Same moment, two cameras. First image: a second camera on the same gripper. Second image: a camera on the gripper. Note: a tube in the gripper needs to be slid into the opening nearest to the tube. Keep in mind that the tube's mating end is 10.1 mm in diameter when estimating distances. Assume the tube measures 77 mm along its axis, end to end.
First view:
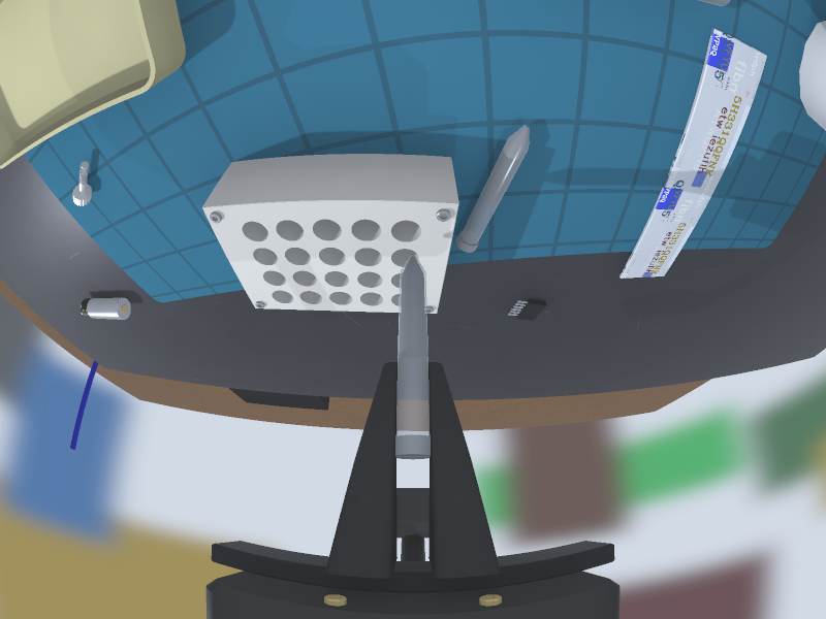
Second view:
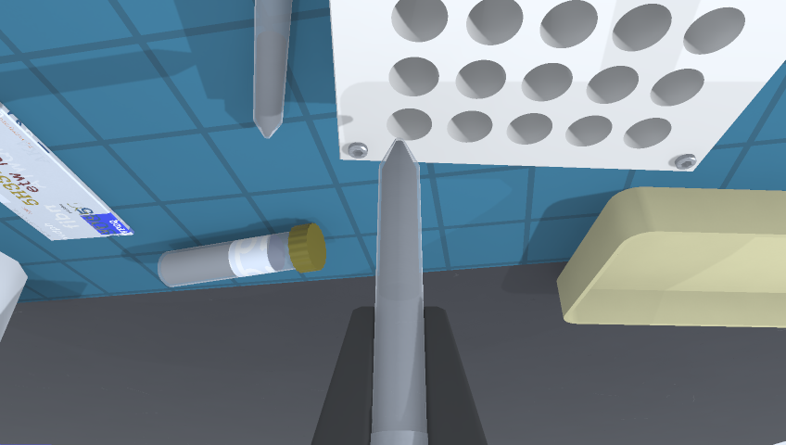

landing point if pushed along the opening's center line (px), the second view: [399, 112]
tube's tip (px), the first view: [413, 256]
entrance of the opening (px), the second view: [409, 124]
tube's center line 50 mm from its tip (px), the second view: [399, 324]
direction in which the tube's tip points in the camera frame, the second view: [0.00, -0.84, 0.55]
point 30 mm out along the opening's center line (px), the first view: [405, 289]
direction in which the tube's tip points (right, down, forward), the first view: [0.00, -0.84, 0.55]
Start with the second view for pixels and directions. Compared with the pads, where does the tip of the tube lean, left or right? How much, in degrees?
0°
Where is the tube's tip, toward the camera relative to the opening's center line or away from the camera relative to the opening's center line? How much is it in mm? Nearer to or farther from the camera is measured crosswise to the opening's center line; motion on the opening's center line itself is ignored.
toward, 5 mm
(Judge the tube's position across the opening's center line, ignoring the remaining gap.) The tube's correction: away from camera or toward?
Away from the camera.
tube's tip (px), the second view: [399, 140]
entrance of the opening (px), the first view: [406, 231]
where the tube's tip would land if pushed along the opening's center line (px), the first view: [413, 239]
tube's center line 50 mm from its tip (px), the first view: [413, 372]
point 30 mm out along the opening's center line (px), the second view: [410, 215]
